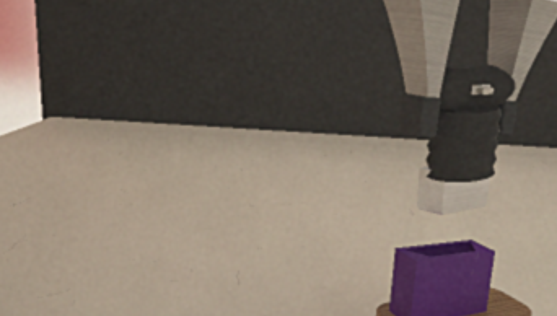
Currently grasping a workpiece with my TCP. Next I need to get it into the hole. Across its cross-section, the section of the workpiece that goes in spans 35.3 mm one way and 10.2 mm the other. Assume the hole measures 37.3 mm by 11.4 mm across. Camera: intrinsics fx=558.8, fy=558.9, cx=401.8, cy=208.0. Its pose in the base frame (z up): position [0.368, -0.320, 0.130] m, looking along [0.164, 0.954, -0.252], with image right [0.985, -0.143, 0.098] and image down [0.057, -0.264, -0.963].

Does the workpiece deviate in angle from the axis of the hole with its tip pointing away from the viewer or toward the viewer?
Away
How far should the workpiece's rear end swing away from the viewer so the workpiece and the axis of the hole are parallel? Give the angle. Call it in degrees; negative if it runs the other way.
7
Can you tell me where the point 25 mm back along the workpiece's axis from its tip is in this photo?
(462, 150)
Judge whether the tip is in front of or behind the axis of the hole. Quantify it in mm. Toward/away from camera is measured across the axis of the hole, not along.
Unclear from this view: probably between 8.0 mm in front and 2.0 mm behind. A closer look or another angle would help.
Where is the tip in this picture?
(457, 206)
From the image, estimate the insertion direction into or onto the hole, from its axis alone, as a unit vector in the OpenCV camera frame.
[-0.10, 0.96, 0.25]
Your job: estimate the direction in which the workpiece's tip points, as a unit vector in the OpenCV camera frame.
[-0.05, 0.93, 0.37]
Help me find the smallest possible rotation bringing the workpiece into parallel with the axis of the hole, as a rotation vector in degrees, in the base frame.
[-6, 4, 0]
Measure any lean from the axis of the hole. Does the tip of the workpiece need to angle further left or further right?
Further left
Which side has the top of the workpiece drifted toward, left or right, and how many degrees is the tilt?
Left, 2°
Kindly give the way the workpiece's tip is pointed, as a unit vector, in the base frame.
[0.07, 0.11, -0.99]
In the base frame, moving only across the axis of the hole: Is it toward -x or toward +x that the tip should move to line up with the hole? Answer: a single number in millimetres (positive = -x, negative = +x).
2.2
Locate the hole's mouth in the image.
(446, 249)
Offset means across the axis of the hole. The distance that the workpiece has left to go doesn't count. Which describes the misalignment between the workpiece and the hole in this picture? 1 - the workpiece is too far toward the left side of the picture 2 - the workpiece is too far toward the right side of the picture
2
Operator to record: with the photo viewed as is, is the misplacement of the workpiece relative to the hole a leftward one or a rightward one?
Rightward
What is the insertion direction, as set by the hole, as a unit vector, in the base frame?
[0.00, 0.00, -1.00]
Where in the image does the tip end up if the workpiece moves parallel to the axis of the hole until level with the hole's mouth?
(451, 251)
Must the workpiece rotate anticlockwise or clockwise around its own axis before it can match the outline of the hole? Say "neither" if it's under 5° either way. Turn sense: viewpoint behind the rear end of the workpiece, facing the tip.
neither
